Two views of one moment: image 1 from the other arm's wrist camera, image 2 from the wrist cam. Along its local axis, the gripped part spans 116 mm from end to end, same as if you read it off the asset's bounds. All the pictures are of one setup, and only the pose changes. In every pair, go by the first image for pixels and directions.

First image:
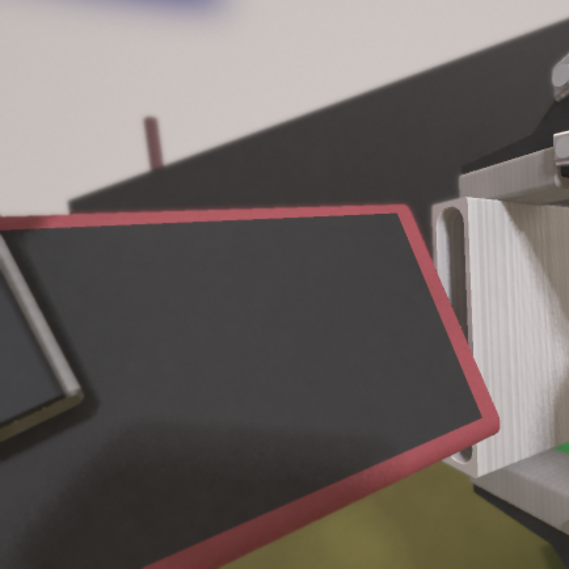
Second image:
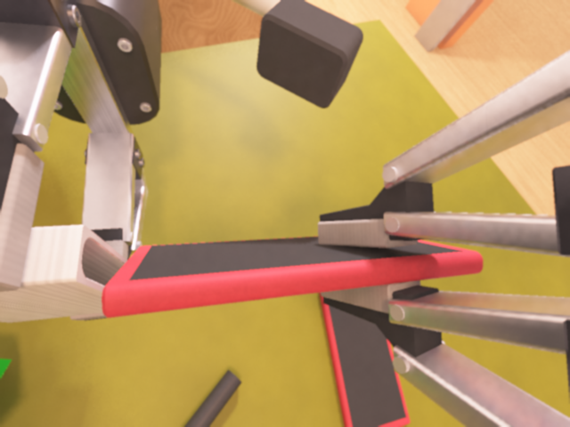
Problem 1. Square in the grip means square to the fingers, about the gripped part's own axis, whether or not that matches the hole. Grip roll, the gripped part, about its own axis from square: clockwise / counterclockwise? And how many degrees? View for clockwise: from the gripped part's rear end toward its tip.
Counterclockwise, 6.7°

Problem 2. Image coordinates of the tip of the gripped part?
(443, 309)

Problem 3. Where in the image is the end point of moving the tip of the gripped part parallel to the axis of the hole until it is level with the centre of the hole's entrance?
(452, 308)

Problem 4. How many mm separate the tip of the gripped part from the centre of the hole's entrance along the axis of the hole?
2.8 mm

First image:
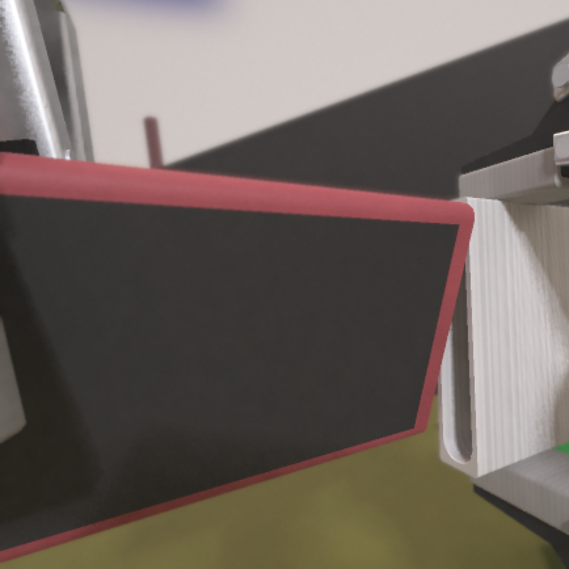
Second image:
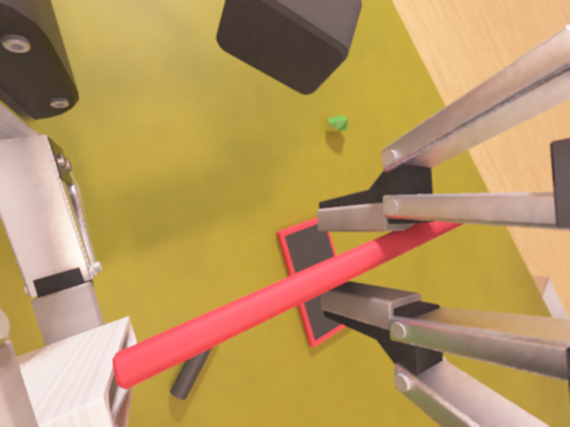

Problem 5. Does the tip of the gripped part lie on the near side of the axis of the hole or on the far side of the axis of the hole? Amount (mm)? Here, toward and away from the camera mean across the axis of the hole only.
Far side, 0.6 mm

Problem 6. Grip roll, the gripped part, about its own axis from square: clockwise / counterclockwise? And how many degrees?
Clockwise, 21.9°

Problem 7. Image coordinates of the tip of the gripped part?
(441, 323)

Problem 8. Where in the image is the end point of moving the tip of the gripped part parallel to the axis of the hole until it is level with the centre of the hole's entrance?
(450, 321)

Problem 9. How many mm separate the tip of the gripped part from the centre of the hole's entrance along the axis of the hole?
2.8 mm

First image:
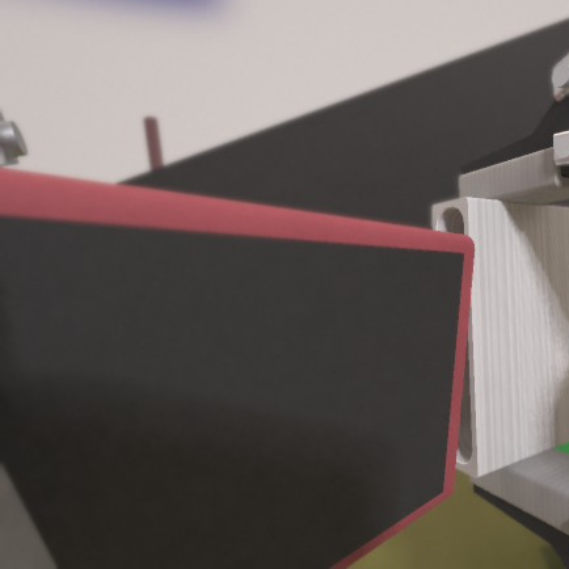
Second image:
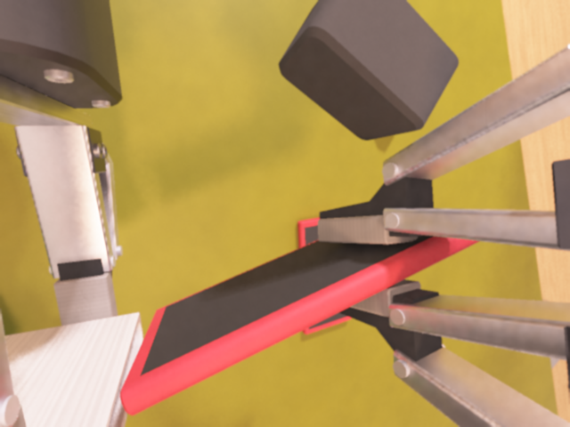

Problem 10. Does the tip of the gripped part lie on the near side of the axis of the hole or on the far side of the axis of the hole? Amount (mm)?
Near side, 3.8 mm

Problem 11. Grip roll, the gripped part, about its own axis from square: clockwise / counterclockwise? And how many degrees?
Counterclockwise, 6.5°

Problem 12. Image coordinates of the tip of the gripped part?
(451, 364)

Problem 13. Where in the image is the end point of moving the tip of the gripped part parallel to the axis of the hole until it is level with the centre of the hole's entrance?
(468, 361)

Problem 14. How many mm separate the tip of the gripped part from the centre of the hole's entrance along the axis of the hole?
5.2 mm

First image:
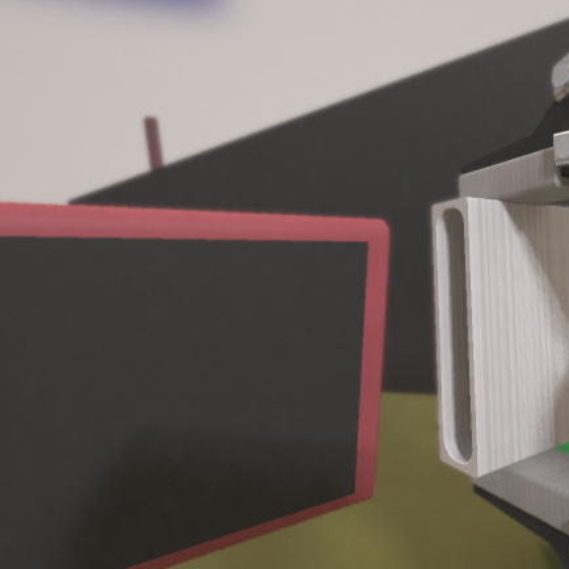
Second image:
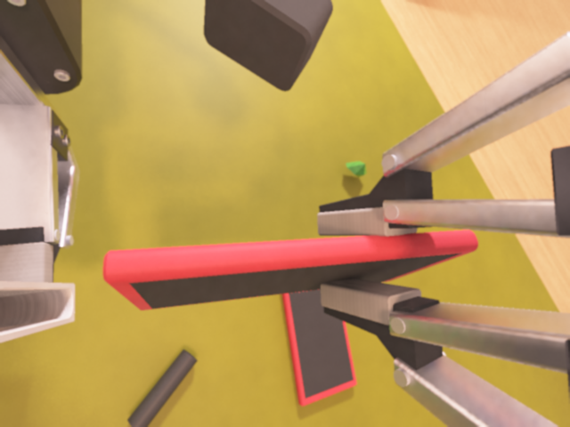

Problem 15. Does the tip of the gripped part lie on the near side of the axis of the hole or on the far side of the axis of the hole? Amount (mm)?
Near side, 1.4 mm

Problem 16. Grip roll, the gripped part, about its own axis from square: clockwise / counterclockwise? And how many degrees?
Clockwise, 21.0°

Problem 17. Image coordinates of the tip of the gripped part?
(375, 361)

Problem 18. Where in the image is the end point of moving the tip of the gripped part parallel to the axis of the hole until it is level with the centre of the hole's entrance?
(459, 347)

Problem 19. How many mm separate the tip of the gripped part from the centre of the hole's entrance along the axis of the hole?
22.8 mm

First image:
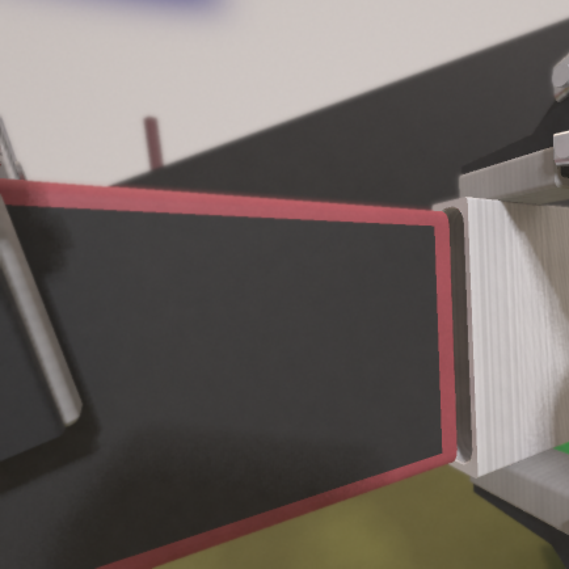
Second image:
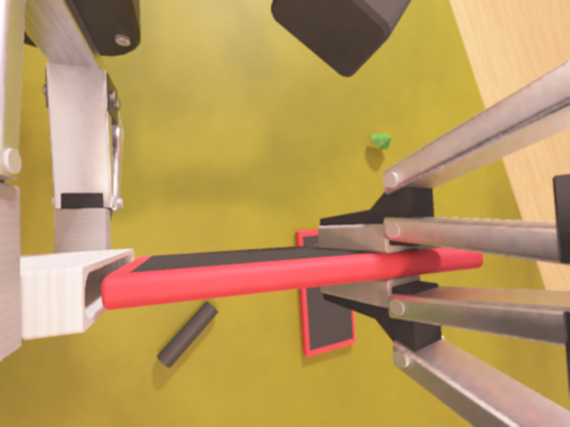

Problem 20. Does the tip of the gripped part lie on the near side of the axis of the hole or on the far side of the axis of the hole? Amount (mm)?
0.0 mm

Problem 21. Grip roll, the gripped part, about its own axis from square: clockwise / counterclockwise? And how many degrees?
0.0°

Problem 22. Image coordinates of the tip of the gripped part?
(444, 334)

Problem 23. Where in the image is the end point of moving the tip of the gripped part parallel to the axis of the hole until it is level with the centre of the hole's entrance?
(453, 333)

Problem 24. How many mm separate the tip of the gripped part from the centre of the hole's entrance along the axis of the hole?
2.7 mm

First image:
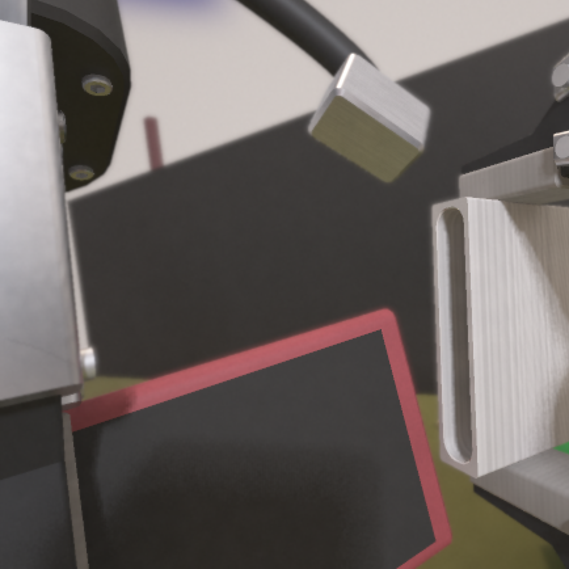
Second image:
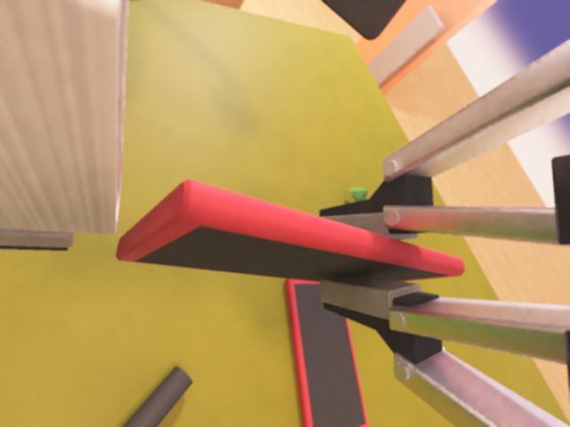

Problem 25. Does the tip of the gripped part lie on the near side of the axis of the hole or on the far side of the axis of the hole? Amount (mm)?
Far side, 14.2 mm

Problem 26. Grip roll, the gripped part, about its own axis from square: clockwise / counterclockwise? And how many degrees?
Clockwise, 11.9°

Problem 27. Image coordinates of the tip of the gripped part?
(417, 422)

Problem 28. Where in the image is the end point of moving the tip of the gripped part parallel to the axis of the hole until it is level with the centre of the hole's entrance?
(435, 417)

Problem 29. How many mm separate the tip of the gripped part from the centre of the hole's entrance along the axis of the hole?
5.6 mm
